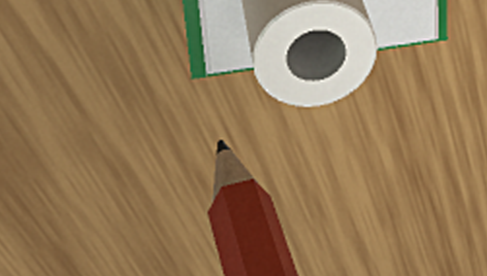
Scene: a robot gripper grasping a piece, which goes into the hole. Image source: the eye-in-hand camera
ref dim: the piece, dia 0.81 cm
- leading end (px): (220, 142)
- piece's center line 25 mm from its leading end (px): (256, 260)
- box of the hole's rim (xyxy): [286, 29, 346, 81]
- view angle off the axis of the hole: 33°
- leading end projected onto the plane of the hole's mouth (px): (211, 62)
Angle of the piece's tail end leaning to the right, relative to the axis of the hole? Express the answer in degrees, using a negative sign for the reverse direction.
6
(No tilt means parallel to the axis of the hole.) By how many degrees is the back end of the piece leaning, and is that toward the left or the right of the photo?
6°, toward the right.
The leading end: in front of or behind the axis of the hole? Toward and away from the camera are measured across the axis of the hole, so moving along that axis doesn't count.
in front
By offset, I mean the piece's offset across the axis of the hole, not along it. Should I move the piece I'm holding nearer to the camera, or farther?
I should move it farther.
